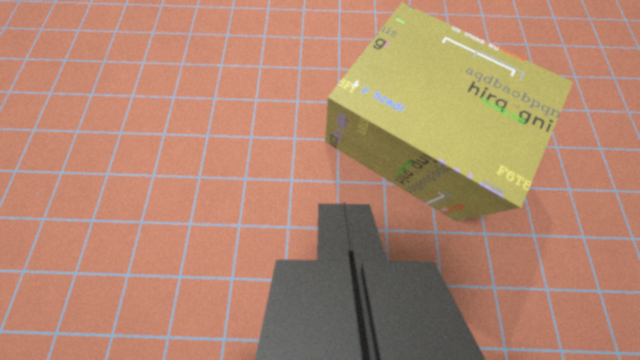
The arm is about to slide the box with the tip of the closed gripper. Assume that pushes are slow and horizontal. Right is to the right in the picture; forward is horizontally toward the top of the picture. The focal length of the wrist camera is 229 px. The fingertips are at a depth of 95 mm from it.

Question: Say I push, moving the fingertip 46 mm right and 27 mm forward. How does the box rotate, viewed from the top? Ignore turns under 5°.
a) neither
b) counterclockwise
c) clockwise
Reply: b
